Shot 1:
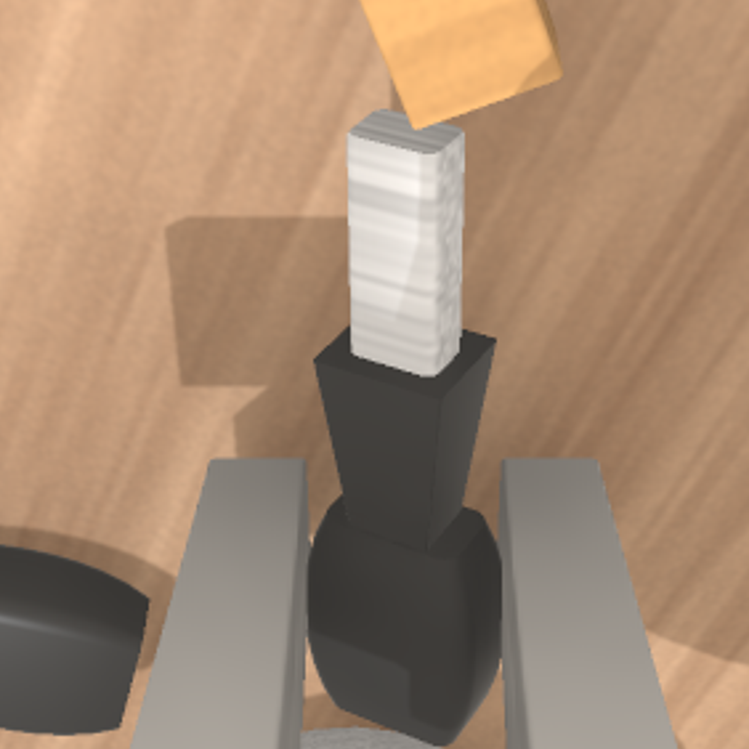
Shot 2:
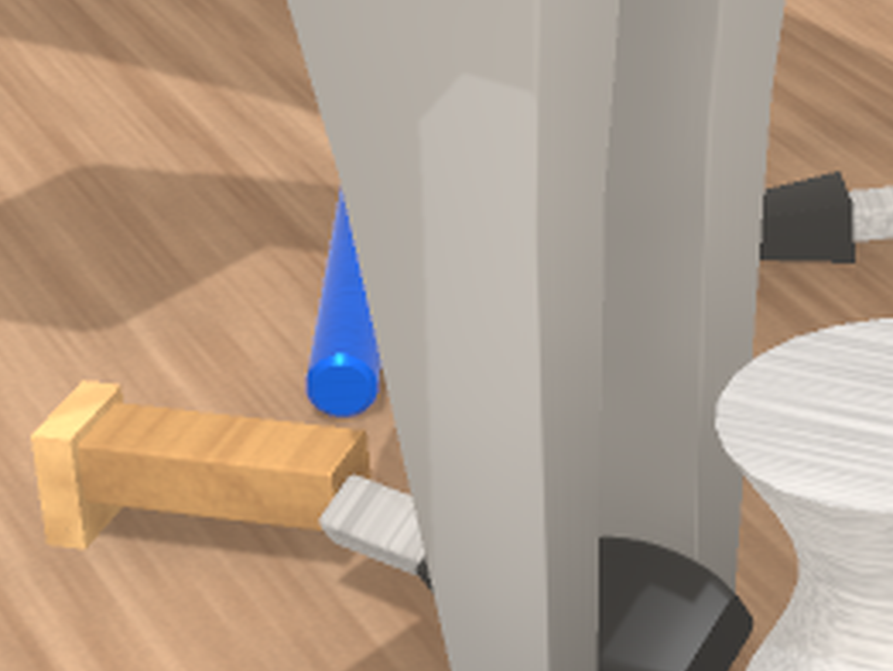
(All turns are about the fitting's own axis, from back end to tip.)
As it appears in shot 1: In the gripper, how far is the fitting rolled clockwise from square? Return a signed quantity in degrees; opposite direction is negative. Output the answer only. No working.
29

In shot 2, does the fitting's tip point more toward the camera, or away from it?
away

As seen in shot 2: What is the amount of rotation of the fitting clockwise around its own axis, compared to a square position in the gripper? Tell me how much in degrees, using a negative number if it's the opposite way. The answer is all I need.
-29

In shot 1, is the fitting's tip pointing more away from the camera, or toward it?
toward

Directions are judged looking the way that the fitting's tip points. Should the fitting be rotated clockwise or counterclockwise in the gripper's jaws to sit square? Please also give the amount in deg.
clockwise, 29 deg
